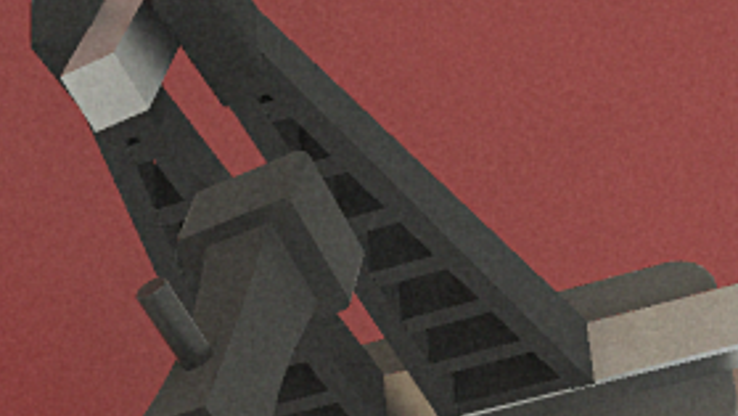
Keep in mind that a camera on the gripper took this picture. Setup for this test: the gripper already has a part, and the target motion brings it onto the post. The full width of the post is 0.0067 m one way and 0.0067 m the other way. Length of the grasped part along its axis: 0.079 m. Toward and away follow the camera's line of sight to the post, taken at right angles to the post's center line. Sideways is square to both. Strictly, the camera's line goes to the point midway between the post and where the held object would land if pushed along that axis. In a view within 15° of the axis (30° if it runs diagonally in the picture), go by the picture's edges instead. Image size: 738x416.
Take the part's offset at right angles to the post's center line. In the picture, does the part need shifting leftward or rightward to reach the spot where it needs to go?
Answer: It needs shifting leftward.
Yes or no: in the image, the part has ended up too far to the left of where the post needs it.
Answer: No
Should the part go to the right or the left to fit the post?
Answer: It should go to the left.
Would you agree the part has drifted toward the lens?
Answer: No
